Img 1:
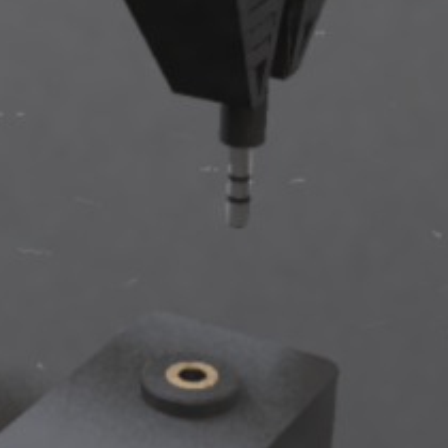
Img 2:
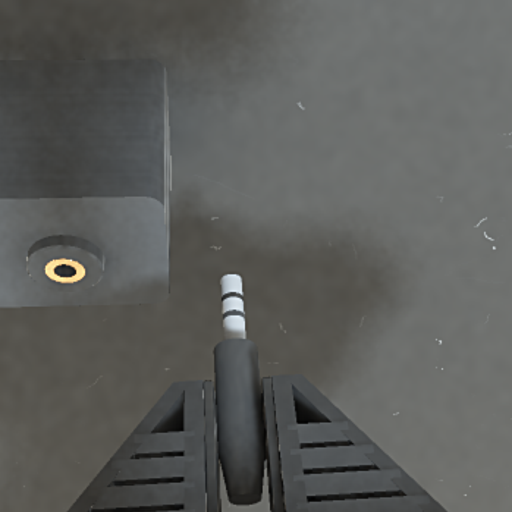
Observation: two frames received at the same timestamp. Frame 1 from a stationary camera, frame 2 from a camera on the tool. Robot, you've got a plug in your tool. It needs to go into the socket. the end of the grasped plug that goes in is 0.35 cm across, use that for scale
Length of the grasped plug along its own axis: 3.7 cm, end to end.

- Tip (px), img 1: (237, 224)
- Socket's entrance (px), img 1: (192, 375)
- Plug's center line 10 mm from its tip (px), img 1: (240, 163)
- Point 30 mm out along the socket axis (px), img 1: (201, 179)
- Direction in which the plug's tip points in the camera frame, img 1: [-0.06, 0.87, 0.49]
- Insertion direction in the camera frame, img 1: [-0.06, 0.87, 0.49]
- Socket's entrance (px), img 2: (65, 270)
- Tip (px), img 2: (231, 277)
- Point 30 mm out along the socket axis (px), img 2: (45, 423)
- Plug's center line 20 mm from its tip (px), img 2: (237, 384)
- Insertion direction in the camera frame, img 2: [-0.05, -0.76, 0.65]
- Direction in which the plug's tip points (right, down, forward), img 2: [-0.05, -0.76, 0.65]
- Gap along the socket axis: 0.88 cm
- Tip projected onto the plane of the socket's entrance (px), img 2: (228, 238)
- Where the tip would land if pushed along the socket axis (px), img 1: (234, 275)
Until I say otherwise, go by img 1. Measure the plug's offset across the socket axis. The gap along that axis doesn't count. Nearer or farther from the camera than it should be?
farther
